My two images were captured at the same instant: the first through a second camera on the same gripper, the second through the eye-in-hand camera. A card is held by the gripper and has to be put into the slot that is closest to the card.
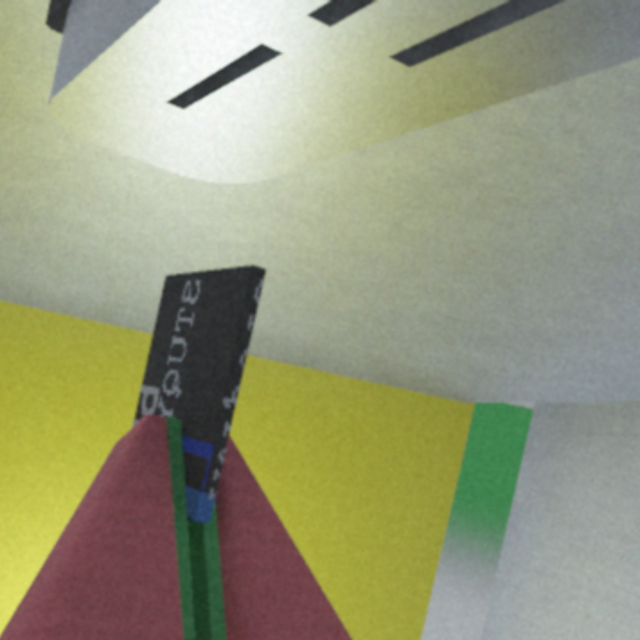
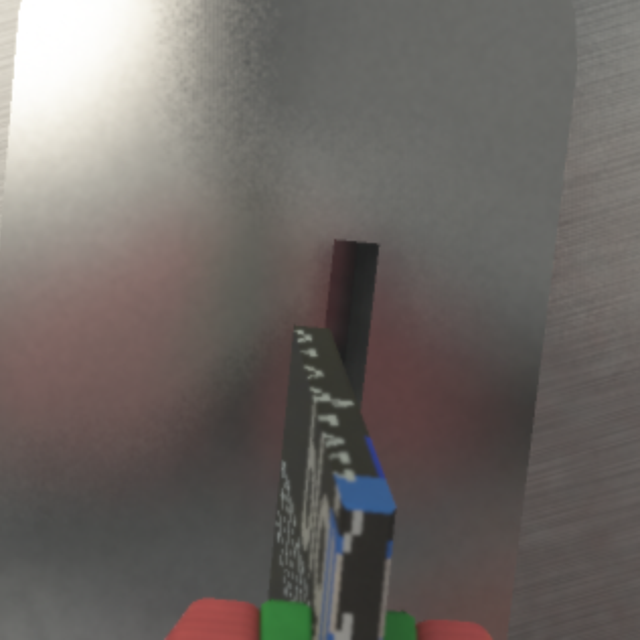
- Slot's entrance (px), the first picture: [218, 80]
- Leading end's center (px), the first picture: [211, 271]
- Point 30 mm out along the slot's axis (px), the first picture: [169, 303]
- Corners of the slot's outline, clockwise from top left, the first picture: [164, 102], [261, 42], [284, 53], [183, 110]
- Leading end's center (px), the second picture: [292, 526]
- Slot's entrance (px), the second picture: [338, 408]
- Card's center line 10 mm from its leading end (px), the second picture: [303, 591]
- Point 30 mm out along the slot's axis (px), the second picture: [388, 567]
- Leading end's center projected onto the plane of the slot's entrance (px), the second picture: [271, 406]
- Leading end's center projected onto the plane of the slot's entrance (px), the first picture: [250, 93]
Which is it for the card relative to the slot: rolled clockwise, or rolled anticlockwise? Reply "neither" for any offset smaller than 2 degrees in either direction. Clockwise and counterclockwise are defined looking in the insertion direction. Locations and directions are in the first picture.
neither
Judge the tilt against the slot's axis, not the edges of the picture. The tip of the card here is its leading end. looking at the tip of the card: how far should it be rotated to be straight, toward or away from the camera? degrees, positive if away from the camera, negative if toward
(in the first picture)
+2°
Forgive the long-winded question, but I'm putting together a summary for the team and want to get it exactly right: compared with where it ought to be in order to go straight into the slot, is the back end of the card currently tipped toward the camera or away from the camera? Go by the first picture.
Away
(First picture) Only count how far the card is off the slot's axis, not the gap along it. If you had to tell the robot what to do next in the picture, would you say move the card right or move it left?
I'd say move it left.
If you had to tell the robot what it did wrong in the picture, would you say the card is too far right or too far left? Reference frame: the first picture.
I'd say it's too far right.
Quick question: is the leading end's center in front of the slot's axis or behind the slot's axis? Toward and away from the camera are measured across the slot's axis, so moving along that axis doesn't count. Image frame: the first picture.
Behind
